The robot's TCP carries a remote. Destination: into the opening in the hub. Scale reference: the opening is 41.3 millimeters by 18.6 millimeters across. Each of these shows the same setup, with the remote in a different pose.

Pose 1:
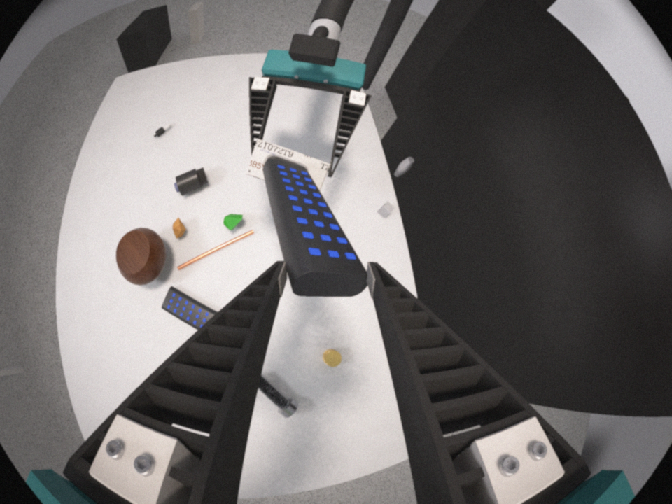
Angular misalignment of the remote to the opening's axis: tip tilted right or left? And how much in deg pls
17° left

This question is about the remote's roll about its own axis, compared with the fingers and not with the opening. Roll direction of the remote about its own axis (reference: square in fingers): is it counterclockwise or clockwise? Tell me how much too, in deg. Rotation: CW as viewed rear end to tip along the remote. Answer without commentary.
25° clockwise

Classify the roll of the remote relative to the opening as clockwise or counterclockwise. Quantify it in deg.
0°

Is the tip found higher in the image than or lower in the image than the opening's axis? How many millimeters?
1.0 mm lower
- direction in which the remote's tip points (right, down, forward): [-0.33, -0.67, 0.66]

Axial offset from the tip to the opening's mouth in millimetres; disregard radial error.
Hard to tell when looking along the axis: about 5 to 29 mm. A side view would settle it.

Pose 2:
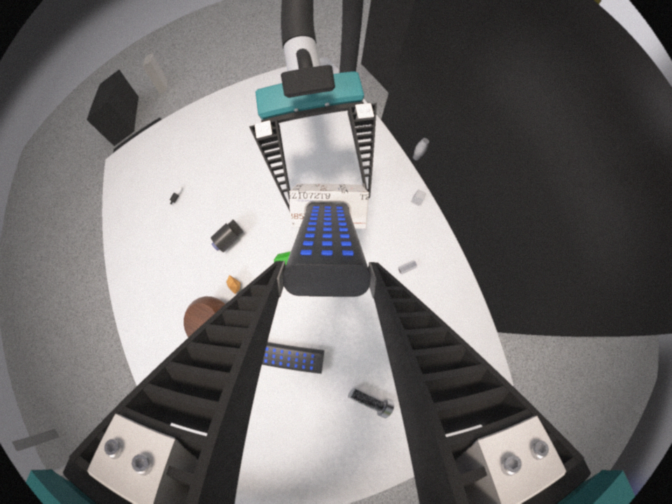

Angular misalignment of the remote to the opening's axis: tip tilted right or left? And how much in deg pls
0°

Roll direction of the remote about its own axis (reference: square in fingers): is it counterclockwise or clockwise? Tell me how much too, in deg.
0°

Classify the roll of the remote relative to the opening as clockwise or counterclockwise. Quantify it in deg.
0°

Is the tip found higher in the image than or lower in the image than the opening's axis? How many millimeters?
0.0 mm
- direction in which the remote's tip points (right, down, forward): [-0.03, -0.40, 0.92]

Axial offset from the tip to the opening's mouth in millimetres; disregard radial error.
Hard to tell when looking along the axis: about 0 to 11 mm. A side view would settle it.

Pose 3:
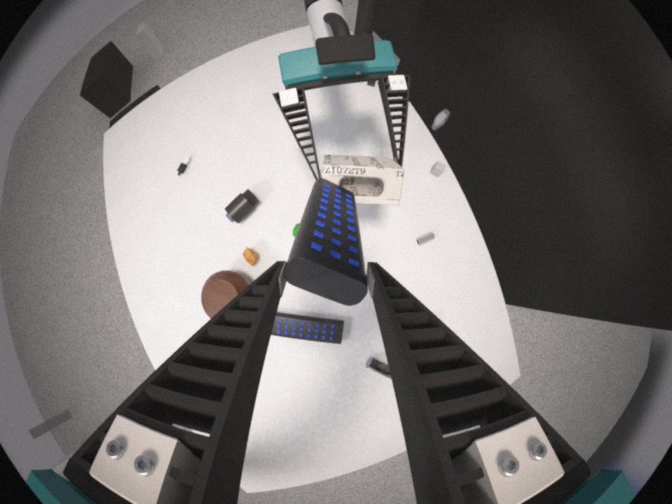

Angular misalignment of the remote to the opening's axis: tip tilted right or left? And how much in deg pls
2° right

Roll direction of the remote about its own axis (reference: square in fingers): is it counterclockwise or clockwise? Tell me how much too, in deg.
25° clockwise

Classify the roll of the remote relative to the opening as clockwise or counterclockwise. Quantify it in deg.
25° clockwise
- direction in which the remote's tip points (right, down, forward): [0.02, -0.54, 0.84]

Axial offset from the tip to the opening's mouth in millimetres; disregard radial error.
Hard to tell from this far: about 0 to 9 mm. A closer look would help.

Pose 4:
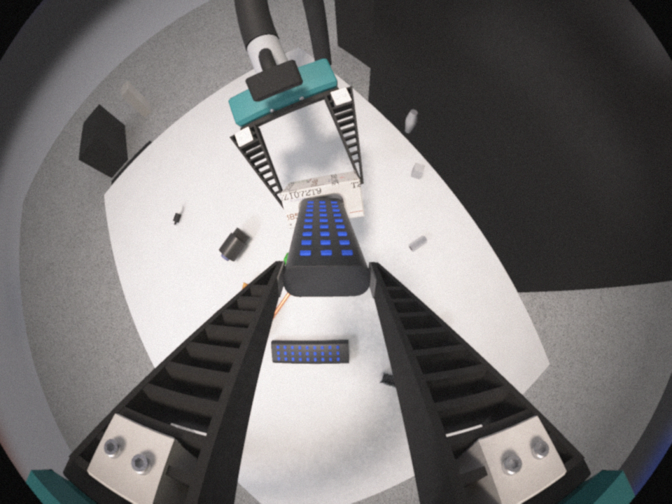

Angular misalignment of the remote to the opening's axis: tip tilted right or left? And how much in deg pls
2° left

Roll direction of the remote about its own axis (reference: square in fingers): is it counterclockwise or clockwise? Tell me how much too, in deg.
0°

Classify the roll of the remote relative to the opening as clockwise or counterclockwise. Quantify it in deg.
11° clockwise
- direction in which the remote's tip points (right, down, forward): [-0.07, -0.44, 0.89]

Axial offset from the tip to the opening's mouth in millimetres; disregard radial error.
Hard to tell from this far: about 0 to 10 mm. A closer look would help.

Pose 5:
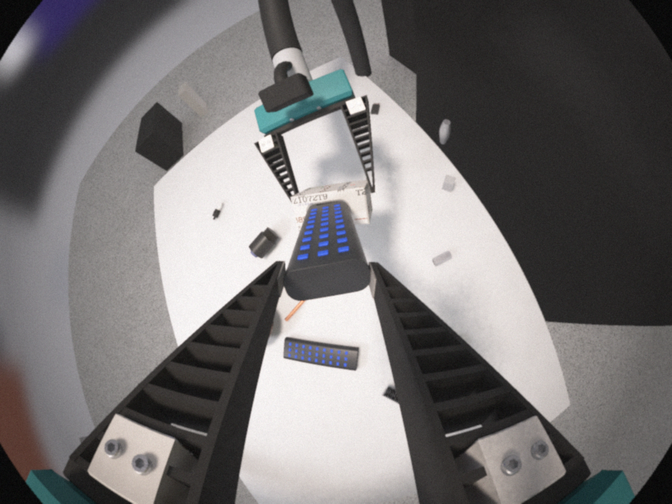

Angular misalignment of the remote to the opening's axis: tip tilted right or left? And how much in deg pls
13° left

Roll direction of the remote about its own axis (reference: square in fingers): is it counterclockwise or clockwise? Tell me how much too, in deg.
12° counterclockwise

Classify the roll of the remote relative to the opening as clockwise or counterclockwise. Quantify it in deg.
1° counterclockwise

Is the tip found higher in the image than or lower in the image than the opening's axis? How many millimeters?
1.7 mm higher
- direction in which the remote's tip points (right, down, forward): [-0.03, -0.40, 0.92]

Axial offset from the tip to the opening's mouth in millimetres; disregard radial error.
Hard to tell from this far: about 0 to 18 mm. A closer look would help.

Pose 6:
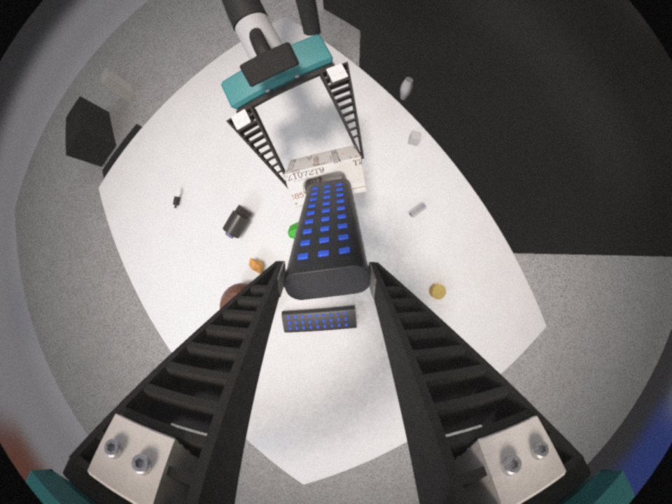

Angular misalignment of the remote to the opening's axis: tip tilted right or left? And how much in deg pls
3° right

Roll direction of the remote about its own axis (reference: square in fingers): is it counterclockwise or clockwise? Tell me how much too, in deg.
11° counterclockwise

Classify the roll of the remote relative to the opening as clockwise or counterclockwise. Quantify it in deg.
3° clockwise

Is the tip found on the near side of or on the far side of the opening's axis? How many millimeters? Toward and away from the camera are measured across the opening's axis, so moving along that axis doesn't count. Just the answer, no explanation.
0.3 mm to the near side
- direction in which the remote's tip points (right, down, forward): [-0.01, -0.57, 0.82]

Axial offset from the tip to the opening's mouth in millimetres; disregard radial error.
Hard to tell from this far: about 0 to 23 mm. A closer look would help.
